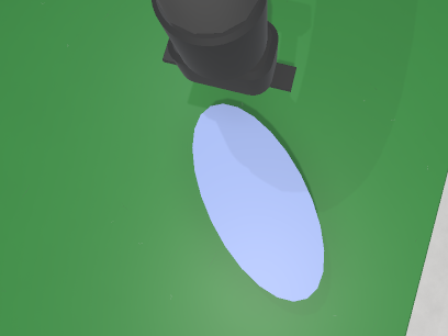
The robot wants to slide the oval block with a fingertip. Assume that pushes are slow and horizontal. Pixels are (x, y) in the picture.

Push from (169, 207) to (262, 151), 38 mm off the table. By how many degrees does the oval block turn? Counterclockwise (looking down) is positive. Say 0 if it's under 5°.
-41

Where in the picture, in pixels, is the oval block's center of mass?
(257, 197)

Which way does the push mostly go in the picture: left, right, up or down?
right
